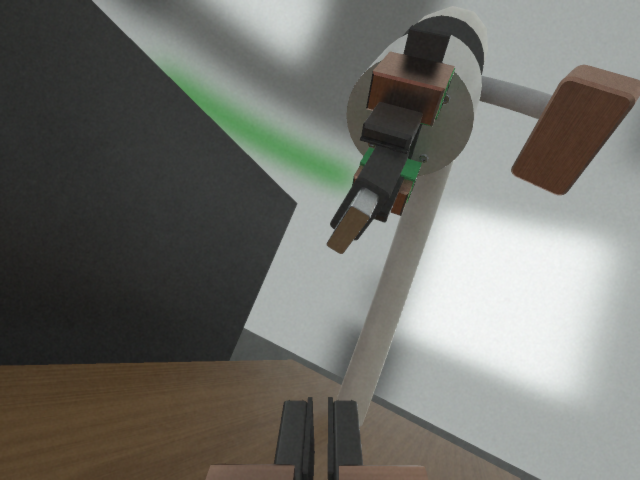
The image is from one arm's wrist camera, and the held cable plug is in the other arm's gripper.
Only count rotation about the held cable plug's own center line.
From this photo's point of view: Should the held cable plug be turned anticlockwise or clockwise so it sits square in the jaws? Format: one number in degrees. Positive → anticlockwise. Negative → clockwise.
17
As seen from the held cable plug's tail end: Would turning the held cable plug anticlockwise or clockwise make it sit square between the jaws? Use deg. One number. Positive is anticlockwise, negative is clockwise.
-17
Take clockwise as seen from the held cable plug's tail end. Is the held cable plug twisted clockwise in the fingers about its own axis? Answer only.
No
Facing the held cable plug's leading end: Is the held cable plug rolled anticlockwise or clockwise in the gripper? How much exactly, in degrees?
Clockwise, 17°
